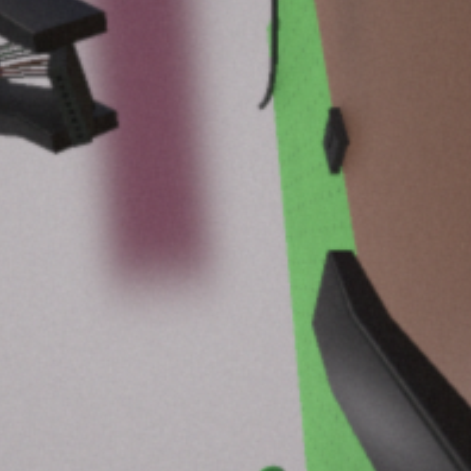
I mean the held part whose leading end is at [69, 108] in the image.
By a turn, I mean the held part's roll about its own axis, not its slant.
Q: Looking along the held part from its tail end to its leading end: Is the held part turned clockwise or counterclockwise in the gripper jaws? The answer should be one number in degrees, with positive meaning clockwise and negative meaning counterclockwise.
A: 10
